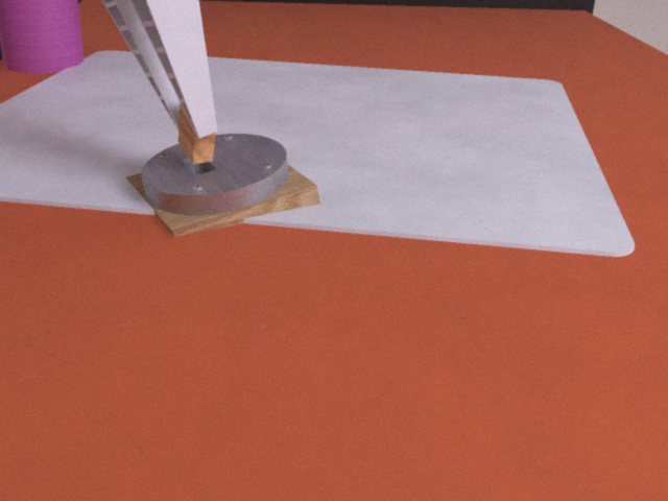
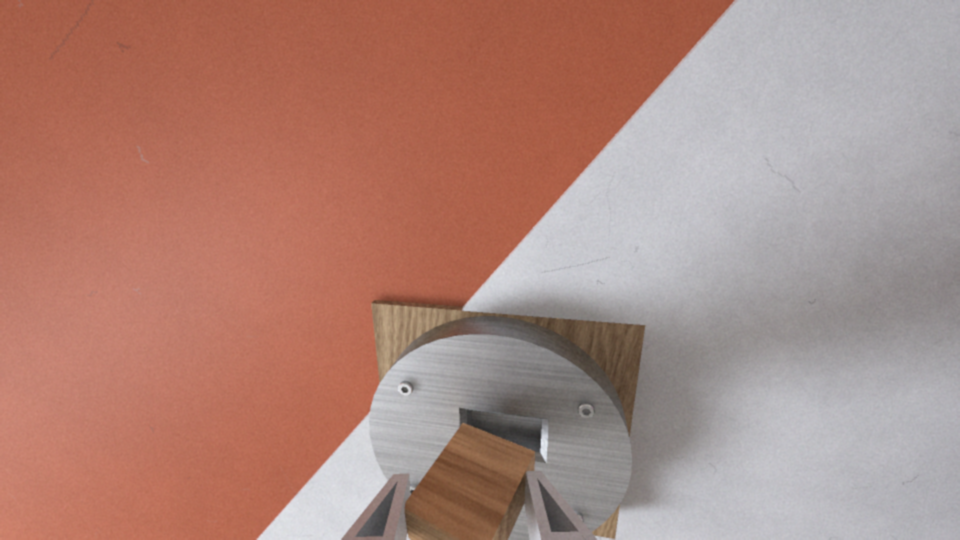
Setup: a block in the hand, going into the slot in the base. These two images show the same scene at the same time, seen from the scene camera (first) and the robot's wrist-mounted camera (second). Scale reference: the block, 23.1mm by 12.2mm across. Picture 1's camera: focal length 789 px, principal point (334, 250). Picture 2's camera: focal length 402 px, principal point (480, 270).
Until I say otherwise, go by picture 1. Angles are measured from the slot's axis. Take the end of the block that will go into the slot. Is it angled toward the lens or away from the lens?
Away from the lens

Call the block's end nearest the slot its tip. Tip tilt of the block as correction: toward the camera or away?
As correction, the tip should be tilted 14.4° toward the camera.

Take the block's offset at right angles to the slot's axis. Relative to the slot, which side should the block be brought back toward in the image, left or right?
Right

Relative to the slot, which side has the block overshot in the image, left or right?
Left

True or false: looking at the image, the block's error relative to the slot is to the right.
False

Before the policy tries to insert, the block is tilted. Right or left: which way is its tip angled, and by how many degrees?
Left, 12.3 degrees

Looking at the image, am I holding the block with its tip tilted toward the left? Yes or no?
Yes

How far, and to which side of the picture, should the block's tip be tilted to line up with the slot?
12.3° to the right
